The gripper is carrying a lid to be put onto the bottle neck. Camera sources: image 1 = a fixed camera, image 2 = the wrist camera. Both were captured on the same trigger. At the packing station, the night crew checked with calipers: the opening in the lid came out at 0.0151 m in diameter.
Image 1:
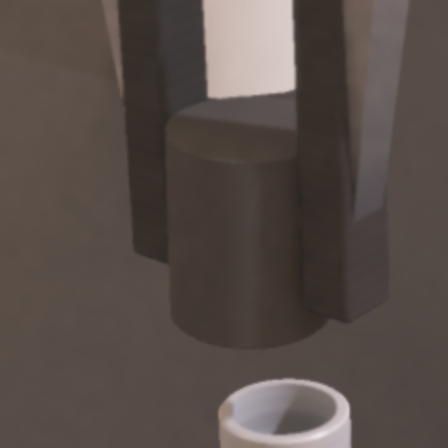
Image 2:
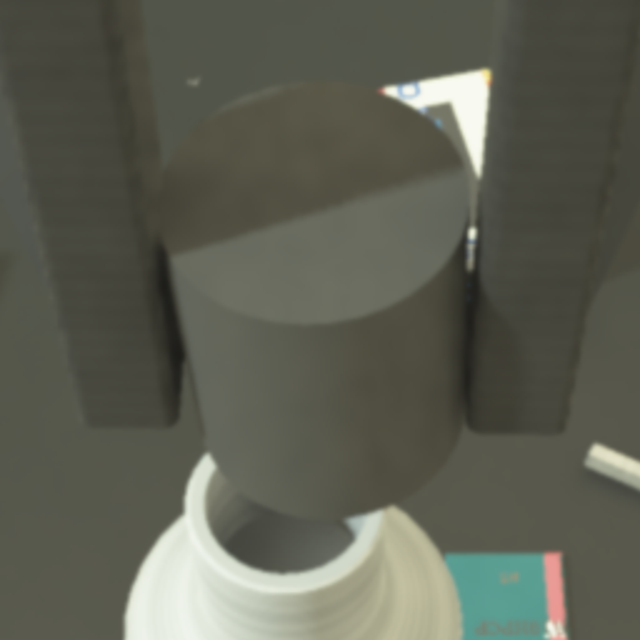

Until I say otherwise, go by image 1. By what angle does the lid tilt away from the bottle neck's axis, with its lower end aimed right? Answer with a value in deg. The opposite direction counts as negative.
-2
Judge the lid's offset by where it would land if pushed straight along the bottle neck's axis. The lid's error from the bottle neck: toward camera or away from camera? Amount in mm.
Away from camera, 1.6 mm.
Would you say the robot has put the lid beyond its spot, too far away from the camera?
Yes
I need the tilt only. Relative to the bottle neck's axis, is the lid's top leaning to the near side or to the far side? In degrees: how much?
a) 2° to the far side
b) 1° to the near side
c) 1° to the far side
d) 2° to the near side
d
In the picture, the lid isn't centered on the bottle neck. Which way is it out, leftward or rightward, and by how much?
Leftward, 3.1 mm
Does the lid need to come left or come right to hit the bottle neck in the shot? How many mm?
Right, 3.1 mm
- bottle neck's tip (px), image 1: [283, 408]
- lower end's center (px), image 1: [251, 311]
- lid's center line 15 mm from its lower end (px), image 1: [249, 187]
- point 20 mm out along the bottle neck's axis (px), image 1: [276, 244]
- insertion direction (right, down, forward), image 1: [0.03, 0.93, 0.36]
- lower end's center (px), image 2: [331, 406]
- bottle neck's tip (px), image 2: [286, 501]
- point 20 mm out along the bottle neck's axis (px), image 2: [276, 342]
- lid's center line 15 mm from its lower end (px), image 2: [319, 270]
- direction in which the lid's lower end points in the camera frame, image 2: [0.06, 0.54, 0.84]
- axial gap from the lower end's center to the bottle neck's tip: 11.4 mm
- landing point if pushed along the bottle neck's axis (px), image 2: [333, 491]
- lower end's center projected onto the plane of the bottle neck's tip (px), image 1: [255, 403]
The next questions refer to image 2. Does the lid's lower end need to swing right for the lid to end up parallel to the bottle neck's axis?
no
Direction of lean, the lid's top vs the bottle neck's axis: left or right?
left
